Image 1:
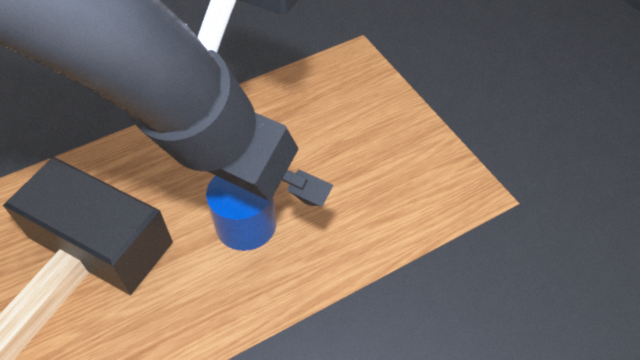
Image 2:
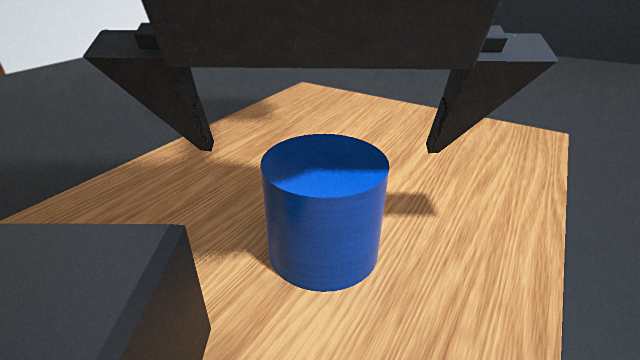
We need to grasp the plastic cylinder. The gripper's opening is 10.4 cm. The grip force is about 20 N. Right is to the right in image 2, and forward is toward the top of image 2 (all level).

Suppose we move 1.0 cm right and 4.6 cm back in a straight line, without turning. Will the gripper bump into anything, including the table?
No
